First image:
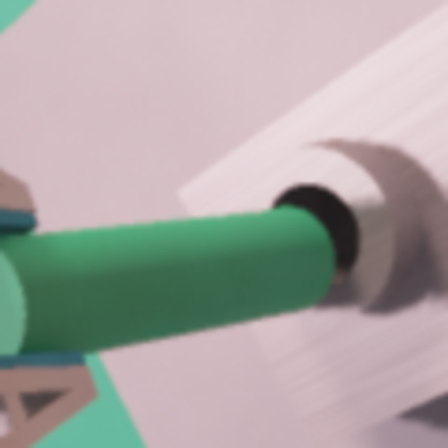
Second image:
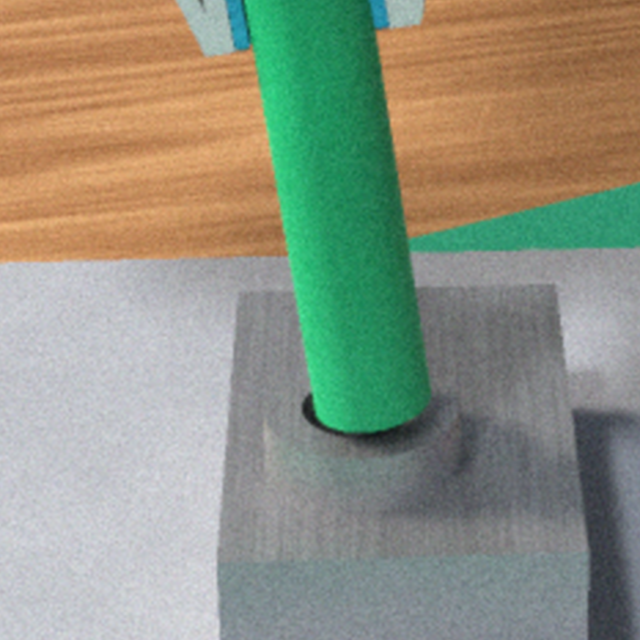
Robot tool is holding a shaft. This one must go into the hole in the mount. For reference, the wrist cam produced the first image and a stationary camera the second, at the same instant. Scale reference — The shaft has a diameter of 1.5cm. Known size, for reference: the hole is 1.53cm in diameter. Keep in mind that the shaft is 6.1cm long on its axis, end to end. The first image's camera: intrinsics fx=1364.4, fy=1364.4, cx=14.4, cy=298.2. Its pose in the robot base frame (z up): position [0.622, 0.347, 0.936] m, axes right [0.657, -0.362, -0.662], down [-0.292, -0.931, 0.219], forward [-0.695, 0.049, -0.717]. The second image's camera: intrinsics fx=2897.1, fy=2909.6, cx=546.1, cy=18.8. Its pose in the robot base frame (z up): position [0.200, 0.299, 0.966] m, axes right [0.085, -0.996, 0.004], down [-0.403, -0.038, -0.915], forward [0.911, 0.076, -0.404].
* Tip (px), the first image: [288, 260]
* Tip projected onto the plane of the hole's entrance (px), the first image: [298, 256]

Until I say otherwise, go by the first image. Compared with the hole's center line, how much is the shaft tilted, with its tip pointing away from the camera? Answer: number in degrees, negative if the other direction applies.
0
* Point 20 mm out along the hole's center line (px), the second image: [357, 268]
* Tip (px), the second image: [373, 400]
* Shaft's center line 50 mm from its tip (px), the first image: [44, 297]
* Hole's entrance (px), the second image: [361, 405]
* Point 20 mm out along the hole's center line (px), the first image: [233, 264]

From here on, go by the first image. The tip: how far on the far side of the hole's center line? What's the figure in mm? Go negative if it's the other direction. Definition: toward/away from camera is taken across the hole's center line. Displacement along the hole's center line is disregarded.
3

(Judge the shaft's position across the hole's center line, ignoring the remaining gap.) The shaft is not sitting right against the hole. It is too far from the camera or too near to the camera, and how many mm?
Too far from the camera, by 3 mm.

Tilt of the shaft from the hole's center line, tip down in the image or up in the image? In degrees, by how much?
Down, 7 deg

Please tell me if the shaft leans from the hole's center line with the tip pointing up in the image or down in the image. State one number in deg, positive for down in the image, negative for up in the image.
7
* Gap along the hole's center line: 3 mm
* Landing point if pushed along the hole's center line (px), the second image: [373, 419]
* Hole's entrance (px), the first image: [311, 235]
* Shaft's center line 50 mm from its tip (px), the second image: [315, 43]
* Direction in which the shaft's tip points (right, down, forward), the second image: [0.12, 0.91, 0.39]

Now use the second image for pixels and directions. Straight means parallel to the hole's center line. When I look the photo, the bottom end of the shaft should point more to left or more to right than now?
left

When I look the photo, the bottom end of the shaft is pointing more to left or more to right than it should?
right
